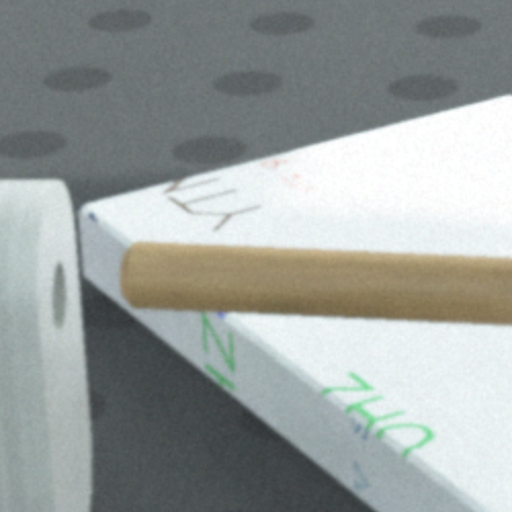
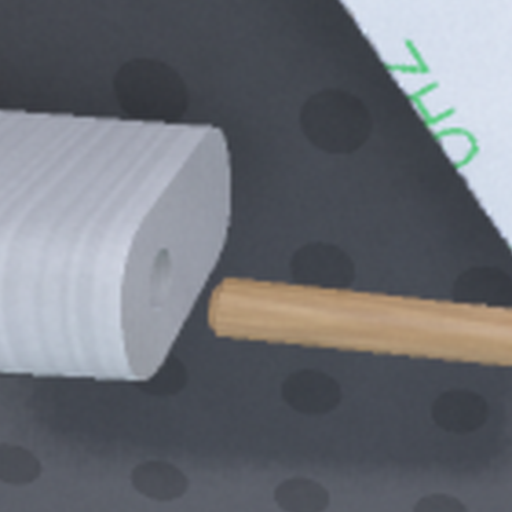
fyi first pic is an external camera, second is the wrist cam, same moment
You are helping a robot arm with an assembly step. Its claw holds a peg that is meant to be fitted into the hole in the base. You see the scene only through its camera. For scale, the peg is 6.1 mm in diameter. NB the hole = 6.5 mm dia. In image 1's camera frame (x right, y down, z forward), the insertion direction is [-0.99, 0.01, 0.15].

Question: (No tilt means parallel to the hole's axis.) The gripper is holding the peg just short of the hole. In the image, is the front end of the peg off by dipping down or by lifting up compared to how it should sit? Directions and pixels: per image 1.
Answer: up

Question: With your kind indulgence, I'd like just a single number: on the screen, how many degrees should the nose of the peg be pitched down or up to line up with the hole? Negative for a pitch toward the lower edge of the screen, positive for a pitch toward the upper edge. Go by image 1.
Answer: -2.5°

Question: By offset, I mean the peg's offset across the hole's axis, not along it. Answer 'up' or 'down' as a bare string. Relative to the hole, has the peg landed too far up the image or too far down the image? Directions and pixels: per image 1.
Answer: up

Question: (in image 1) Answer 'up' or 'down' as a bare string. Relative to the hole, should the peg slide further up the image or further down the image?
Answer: down

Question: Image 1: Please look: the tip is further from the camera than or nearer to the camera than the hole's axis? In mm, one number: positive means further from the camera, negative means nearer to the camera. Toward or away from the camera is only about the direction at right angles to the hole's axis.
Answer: -2.0

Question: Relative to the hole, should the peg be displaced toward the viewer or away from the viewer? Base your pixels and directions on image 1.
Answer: Away from the viewer

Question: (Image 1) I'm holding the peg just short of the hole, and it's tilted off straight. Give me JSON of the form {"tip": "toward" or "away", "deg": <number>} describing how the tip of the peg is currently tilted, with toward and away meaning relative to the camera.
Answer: {"tip": "away", "deg": 3.0}
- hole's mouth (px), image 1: (59, 297)
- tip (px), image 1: (125, 274)
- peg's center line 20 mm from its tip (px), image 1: (346, 284)
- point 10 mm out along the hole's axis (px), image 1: (168, 297)
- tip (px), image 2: (214, 305)
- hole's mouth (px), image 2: (161, 279)
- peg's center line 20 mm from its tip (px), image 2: (404, 326)
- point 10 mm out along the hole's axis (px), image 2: (255, 286)
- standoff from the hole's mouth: 6.3 mm
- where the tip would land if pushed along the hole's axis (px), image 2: (152, 301)
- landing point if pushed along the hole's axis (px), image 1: (55, 273)

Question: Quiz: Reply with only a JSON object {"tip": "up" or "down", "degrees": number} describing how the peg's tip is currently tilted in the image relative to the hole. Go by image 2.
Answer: {"tip": "up", "degrees": 2.5}

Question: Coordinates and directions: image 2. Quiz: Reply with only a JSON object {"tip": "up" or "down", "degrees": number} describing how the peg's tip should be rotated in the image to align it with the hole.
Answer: {"tip": "down", "degrees": 2.5}

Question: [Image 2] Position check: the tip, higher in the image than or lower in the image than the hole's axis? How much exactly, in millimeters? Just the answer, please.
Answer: 2.4 mm lower
